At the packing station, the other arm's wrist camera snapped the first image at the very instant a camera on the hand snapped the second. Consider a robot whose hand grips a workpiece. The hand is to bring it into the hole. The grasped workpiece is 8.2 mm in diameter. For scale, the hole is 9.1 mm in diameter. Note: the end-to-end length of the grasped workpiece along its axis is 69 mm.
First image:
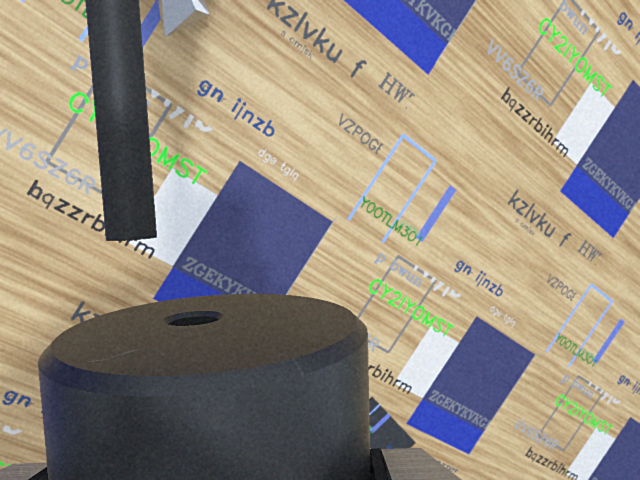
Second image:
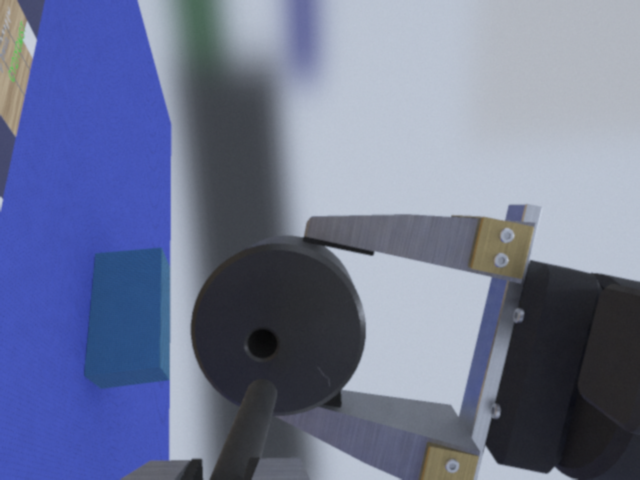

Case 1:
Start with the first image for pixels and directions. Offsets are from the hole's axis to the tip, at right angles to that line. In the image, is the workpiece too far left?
Yes
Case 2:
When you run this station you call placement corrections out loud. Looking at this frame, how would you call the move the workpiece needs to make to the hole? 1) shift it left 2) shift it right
2
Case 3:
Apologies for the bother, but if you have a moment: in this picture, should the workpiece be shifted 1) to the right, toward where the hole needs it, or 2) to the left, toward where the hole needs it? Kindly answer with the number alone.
1
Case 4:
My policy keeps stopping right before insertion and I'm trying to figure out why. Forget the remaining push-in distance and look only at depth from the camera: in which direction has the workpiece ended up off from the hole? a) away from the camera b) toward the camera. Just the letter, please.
b
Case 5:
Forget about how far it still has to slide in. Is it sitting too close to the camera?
Yes
